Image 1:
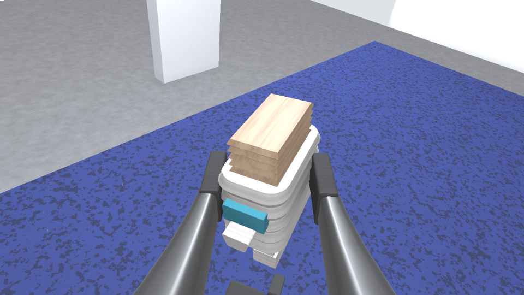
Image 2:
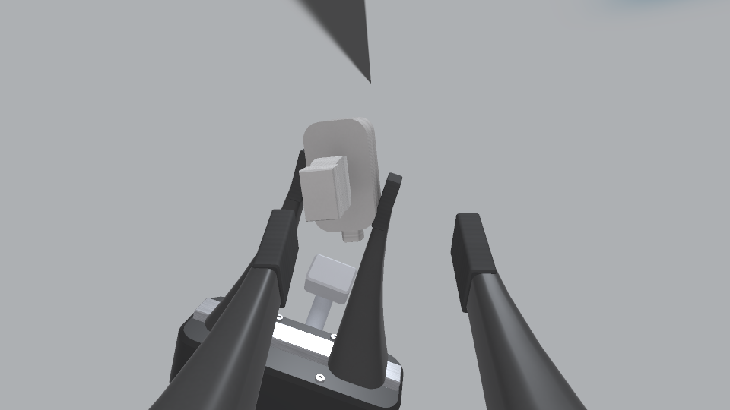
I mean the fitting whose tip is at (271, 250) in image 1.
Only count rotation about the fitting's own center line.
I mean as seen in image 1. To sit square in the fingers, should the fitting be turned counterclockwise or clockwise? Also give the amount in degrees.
24° counterclockwise
